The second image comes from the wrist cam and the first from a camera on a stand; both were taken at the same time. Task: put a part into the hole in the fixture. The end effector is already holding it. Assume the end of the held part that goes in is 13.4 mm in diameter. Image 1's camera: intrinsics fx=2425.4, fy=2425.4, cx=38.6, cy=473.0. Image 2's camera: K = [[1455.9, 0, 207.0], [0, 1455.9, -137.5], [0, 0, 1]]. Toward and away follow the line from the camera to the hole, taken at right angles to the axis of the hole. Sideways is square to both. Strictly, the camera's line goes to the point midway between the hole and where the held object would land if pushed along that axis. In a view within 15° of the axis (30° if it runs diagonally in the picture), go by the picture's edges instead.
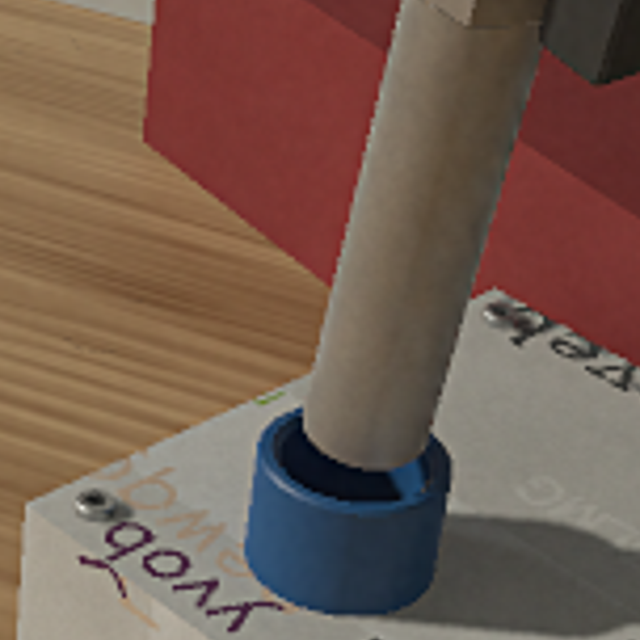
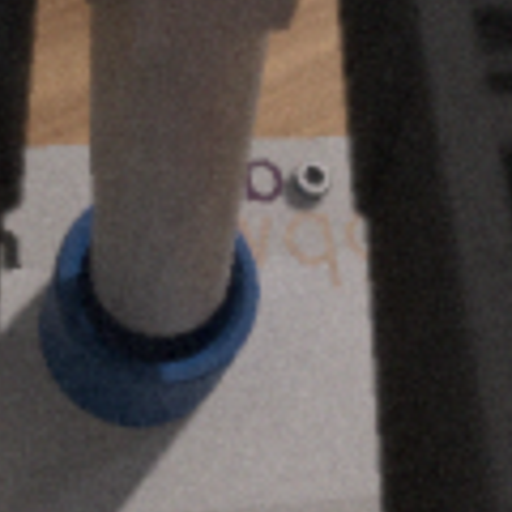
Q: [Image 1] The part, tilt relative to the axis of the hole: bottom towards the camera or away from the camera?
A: away
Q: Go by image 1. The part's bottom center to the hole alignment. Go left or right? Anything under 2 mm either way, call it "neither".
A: neither
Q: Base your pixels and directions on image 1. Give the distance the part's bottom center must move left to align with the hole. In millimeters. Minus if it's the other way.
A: +0.4
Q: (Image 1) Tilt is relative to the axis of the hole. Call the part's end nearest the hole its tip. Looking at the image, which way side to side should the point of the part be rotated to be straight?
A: Right
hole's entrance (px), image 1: (355, 454)
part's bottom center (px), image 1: (362, 437)
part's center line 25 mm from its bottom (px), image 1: (411, 250)
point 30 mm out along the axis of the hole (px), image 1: (395, 204)
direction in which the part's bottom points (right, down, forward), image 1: [-0.10, 0.72, 0.68]
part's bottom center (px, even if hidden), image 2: (160, 274)
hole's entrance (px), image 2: (158, 280)
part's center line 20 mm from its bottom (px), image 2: (167, 181)
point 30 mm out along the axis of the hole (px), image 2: (222, 148)
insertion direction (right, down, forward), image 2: [-0.20, 0.59, 0.78]
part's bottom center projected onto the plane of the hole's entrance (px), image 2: (156, 283)
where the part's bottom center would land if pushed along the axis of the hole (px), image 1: (359, 454)
